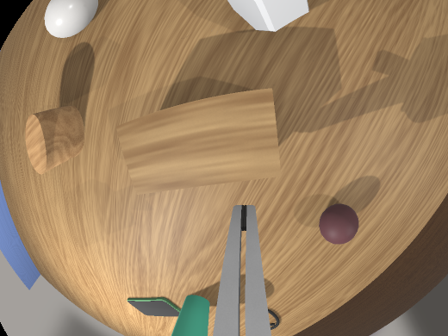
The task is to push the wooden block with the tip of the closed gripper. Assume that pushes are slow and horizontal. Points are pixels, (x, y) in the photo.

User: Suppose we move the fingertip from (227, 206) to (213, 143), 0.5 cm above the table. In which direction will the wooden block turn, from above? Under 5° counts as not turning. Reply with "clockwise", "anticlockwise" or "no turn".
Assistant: no turn
